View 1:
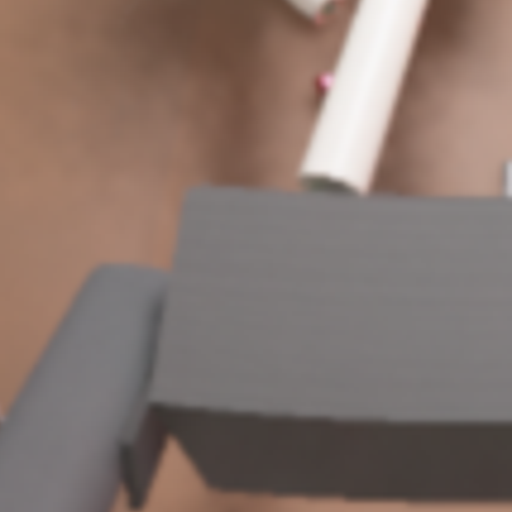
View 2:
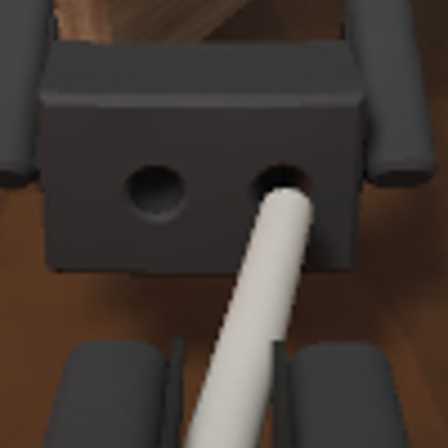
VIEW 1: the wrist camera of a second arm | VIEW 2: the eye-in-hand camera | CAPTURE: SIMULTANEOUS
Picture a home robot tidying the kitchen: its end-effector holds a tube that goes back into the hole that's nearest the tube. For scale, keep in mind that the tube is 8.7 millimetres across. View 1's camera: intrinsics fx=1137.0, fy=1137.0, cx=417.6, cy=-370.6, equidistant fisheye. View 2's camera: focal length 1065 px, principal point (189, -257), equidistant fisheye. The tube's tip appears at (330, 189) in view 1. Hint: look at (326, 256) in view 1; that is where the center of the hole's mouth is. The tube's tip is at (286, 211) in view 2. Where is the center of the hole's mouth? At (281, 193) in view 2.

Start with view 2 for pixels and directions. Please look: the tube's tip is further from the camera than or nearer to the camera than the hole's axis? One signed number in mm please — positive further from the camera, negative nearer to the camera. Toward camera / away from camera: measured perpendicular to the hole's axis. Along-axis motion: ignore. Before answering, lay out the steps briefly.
View 2: tip at (286, 211), hole at (281, 193)
View 1: tip at (330, 189), hole at (326, 256)
Let g be the gap along the axis, d the offset away from view 2's camera, and s the offset to the right in view 2
s ≈ 0.3 mm
In view 2 it looks 3.2 mm out along the axis: 0.49 g + 0.87 d = 3.2
In view 1 it looks 8.9 mm out along the axis: 0.9 g - 0.43 d + 0.03 s = 8.9
Solving: g = 9.2 mm, d = -1.5 mm
Answer: -1.5
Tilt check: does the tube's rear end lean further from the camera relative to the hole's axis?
no
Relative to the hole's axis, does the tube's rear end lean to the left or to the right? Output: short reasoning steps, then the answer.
Tip at (286, 211)
50 mm back along its center line: (236, 393)
If it were straight, that would be at (317, 396)
The difference has a component of 78.8 px to the left
At about 7.92 px/mm, that's 78.8 / 7.92 = 9.9 mm
Its rear end leans asin(9.9 / 50) = 11° that way, so its tip points to the right
Answer: left
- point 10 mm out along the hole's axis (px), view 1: (332, 189)
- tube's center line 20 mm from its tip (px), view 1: (371, 69)
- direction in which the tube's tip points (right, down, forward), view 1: [-0.23, 0.53, -0.82]
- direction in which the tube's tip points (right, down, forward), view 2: [0.20, -0.08, 0.98]
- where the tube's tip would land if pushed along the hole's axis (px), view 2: (282, 186)
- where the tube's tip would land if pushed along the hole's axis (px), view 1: (325, 251)
